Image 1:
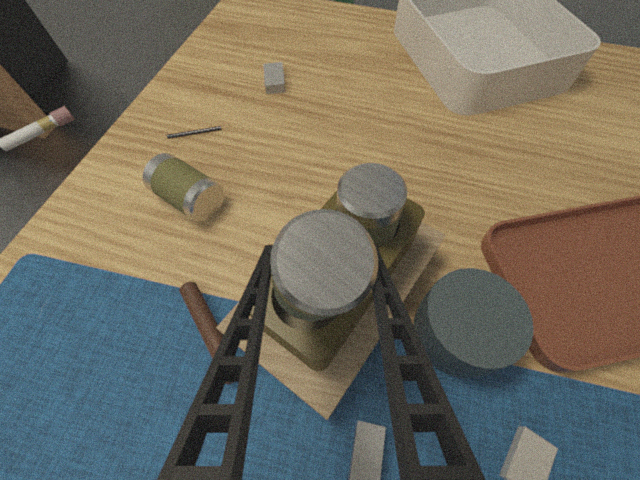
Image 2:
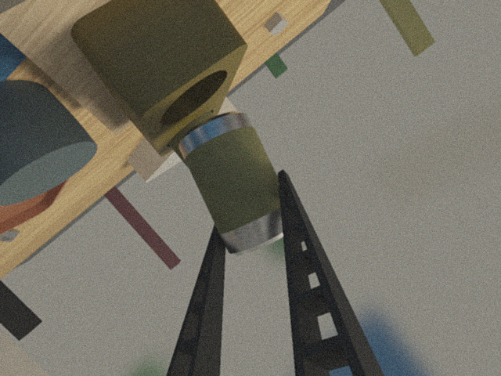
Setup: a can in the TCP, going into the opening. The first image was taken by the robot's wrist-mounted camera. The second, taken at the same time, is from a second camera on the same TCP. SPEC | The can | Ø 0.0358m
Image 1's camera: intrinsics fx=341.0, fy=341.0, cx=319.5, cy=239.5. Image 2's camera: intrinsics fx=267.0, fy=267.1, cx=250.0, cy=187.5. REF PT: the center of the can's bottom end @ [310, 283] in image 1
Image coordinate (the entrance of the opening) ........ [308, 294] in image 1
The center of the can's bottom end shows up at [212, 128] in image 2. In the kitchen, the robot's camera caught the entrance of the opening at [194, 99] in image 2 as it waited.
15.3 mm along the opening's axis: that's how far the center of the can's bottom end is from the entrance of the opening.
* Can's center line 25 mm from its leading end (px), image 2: [235, 176]
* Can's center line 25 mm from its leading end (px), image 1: [315, 275]
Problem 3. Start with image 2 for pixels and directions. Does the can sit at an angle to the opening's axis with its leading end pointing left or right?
Right
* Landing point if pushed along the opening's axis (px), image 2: [191, 102]
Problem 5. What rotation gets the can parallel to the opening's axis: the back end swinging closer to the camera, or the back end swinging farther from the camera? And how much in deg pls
10° farther
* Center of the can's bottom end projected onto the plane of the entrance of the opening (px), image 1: [311, 294]
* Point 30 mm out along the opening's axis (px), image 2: [234, 151]
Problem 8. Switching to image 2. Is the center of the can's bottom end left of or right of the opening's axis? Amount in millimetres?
2 mm left
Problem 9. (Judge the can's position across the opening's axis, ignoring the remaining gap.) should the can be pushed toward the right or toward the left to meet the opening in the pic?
toward the right
